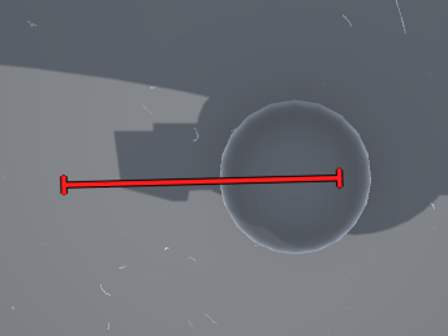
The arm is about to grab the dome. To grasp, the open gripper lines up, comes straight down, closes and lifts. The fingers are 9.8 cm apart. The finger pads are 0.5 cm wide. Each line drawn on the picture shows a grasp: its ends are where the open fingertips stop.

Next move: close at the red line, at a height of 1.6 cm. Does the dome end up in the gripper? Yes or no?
No
